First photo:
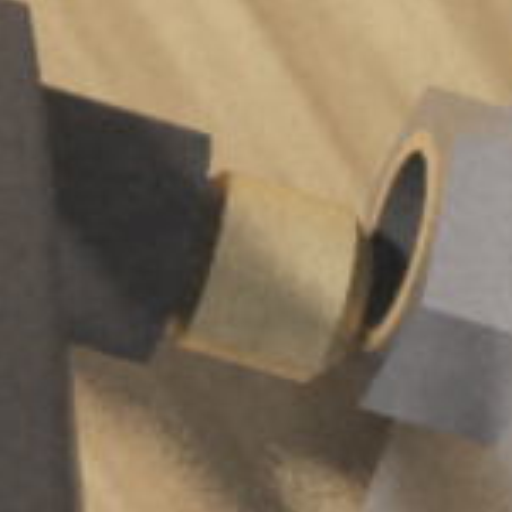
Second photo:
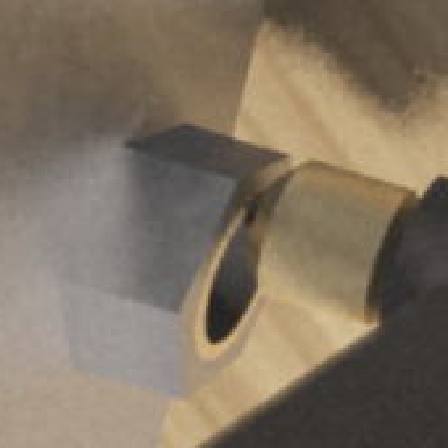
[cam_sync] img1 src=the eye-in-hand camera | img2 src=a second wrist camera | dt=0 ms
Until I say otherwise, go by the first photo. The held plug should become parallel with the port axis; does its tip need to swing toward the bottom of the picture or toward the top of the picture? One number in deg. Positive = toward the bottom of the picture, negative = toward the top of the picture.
0
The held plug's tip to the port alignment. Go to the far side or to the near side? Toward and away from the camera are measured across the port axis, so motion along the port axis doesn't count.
near side
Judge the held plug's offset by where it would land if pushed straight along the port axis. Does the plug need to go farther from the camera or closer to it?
Closer to the camera, by 2.3 mm.
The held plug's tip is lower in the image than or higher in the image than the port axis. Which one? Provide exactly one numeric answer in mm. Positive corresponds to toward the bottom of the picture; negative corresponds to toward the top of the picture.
5.3
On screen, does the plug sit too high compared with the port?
No
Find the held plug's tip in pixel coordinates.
[350, 300]
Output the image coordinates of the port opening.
[393, 239]
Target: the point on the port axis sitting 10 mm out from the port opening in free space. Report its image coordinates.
[267, 201]
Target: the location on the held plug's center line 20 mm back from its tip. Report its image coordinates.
[100, 225]
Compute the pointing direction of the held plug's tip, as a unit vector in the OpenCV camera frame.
[0.95, 0.29, 0.06]
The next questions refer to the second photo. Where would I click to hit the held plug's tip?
[270, 221]
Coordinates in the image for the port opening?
[240, 273]
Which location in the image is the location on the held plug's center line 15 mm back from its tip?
[423, 266]
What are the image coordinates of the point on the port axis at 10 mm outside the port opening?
[341, 304]
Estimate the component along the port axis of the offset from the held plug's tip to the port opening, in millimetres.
1.4 mm
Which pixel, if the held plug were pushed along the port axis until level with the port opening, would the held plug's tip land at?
[256, 216]
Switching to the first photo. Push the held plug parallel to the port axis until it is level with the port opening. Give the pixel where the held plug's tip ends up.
[368, 305]
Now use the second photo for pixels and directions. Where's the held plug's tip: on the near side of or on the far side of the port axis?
near side
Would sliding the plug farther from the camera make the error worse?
No
